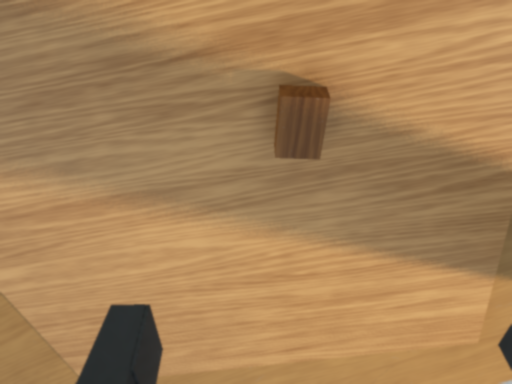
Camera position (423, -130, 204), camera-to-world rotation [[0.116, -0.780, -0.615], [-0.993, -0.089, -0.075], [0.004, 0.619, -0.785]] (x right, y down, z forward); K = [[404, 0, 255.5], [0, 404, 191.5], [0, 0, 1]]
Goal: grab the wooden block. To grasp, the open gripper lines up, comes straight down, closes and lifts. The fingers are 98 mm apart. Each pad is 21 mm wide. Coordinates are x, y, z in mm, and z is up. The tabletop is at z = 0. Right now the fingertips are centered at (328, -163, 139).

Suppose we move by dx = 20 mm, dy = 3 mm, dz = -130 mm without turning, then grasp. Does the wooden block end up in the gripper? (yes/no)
no

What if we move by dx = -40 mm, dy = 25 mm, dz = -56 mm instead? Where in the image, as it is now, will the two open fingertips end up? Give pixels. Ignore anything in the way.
(127, 263) and (349, 260)
